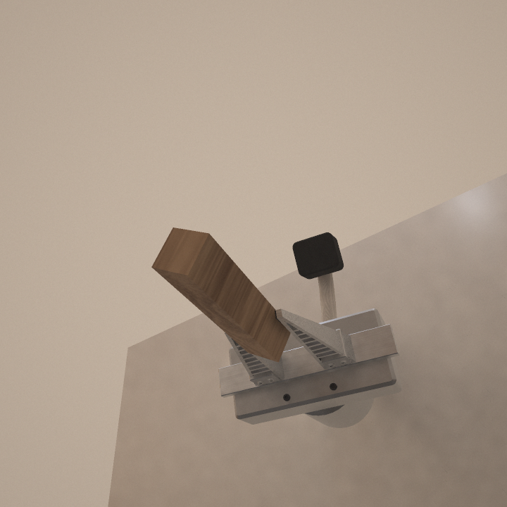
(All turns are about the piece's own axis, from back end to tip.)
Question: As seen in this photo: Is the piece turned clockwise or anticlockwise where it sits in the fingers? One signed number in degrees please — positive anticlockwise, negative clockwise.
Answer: -31
